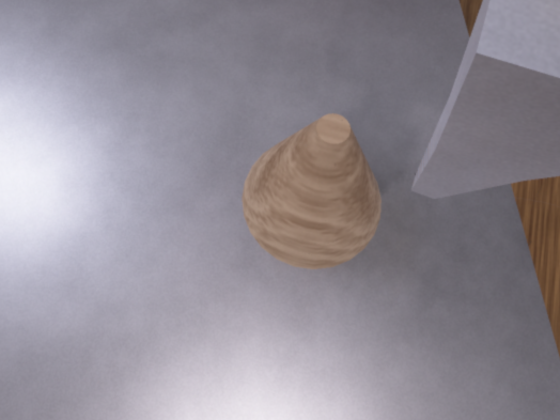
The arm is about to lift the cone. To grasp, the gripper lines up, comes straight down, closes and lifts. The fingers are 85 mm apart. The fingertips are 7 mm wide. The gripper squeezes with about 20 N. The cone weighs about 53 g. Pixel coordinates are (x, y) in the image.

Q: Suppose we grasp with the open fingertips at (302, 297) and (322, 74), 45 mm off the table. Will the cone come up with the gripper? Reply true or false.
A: true
